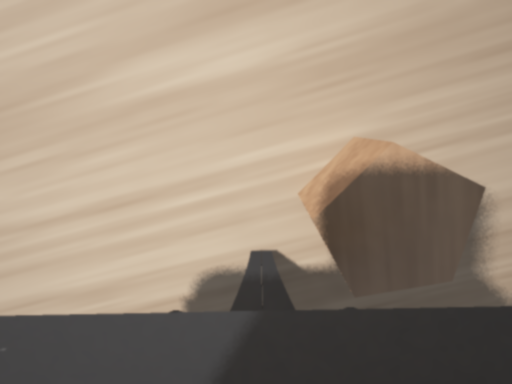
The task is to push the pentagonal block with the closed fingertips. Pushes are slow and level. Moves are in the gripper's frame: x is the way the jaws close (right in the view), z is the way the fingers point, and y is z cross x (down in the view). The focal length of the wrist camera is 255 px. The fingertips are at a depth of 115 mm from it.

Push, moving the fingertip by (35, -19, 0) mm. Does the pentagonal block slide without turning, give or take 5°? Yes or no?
Yes

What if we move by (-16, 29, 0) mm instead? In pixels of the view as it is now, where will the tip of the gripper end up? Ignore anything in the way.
(230, 312)
